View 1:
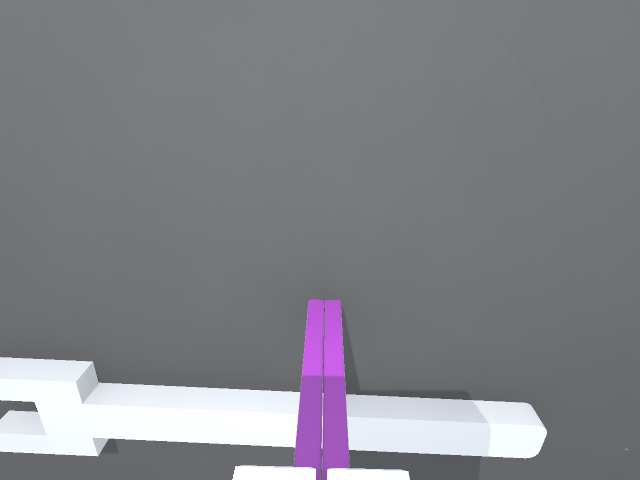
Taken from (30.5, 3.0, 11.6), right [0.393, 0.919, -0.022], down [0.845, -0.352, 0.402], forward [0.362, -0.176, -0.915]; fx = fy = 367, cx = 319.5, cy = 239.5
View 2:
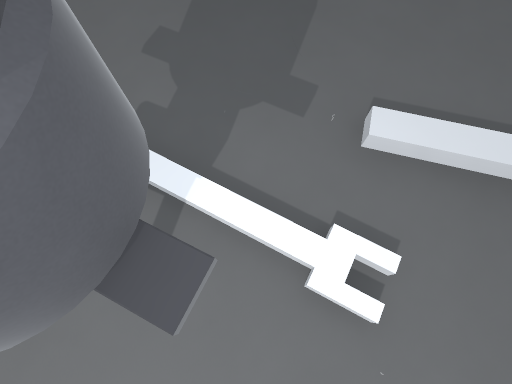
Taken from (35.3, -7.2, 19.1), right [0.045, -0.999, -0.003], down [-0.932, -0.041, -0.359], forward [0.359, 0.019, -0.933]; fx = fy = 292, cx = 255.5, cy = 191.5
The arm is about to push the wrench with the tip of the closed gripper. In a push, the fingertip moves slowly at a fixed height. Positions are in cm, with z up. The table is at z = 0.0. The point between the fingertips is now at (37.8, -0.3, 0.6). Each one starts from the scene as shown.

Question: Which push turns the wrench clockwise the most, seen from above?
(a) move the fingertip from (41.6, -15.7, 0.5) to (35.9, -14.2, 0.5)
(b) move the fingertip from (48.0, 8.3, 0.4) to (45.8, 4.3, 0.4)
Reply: (a)
